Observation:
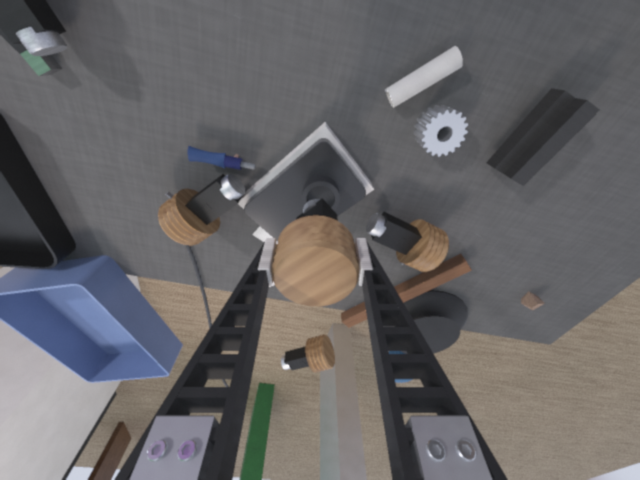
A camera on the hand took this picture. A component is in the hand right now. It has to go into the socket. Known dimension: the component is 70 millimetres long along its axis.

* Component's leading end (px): (316, 210)
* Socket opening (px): (320, 199)
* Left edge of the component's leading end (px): (303, 210)
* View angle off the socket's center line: 27°
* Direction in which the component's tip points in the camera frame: [0.00, -0.58, 0.81]
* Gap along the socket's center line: 21 mm
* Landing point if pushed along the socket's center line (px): (317, 197)
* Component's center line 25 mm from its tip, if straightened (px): (316, 230)
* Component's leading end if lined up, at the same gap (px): (320, 212)
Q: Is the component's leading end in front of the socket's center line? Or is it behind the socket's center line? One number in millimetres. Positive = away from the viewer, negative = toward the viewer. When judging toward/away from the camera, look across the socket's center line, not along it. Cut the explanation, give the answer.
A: -1
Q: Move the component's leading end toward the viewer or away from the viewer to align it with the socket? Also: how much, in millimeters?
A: 1 mm away
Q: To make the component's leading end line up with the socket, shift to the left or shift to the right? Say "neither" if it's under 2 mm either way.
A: Right
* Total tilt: 0°
